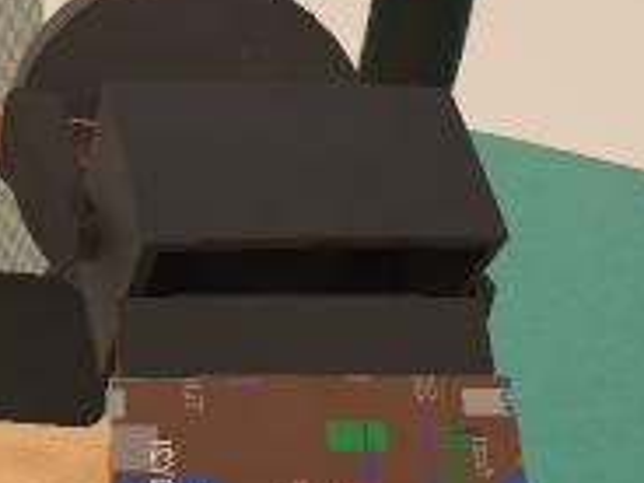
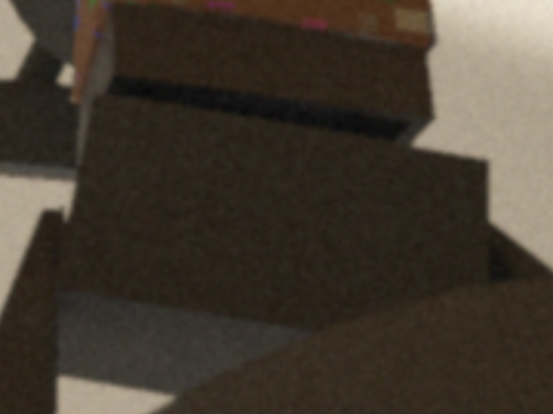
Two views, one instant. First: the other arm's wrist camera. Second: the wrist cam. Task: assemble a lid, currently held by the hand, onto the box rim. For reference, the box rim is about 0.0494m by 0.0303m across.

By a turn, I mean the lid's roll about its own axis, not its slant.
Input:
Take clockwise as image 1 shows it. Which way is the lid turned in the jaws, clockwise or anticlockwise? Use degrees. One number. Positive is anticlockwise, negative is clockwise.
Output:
0
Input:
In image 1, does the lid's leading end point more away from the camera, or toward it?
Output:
toward
